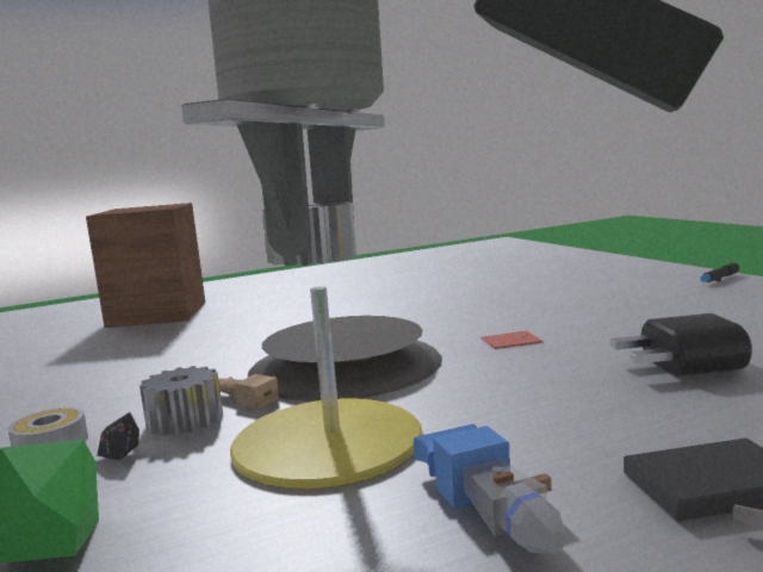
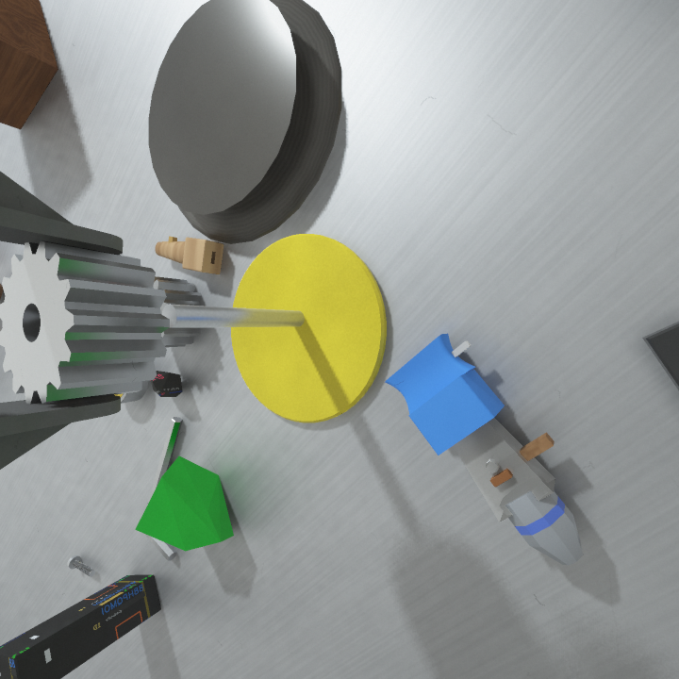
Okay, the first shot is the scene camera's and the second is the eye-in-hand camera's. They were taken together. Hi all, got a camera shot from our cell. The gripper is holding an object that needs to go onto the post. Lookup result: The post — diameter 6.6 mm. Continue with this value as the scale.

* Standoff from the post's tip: 12.3 mm
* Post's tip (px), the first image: (318, 288)
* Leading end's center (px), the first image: (311, 258)
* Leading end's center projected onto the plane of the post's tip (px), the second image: (169, 325)
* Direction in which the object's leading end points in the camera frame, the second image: [0.51, 0.00, 0.86]
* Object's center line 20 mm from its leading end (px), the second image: (33, 322)
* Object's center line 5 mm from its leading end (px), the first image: (310, 245)
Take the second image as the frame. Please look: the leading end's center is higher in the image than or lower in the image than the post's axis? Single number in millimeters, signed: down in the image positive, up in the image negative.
2.5
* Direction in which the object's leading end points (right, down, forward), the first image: [0.07, 0.98, 0.18]
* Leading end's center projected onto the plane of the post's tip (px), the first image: (315, 289)
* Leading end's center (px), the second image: (126, 325)
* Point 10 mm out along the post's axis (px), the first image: (315, 263)
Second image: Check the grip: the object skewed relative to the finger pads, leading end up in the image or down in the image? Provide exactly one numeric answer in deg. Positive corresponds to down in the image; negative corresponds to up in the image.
0
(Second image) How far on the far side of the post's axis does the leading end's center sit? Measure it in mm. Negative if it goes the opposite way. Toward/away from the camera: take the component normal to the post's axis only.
0.1
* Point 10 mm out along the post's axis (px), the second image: (135, 315)
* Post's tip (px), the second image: (169, 316)
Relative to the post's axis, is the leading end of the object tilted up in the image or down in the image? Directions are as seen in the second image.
Down
